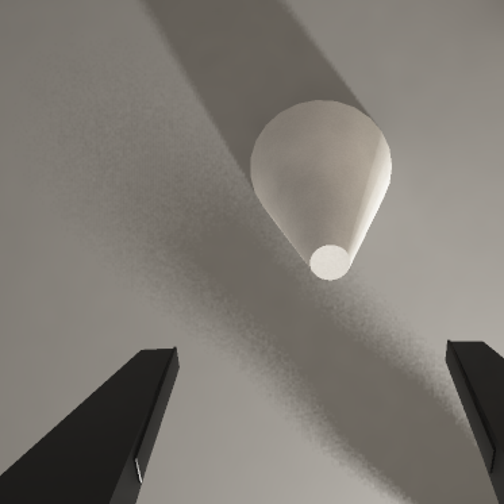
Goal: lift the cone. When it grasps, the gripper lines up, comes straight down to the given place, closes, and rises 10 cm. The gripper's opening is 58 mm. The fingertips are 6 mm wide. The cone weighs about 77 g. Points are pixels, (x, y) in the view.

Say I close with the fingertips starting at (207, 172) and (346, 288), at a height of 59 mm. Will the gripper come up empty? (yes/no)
yes
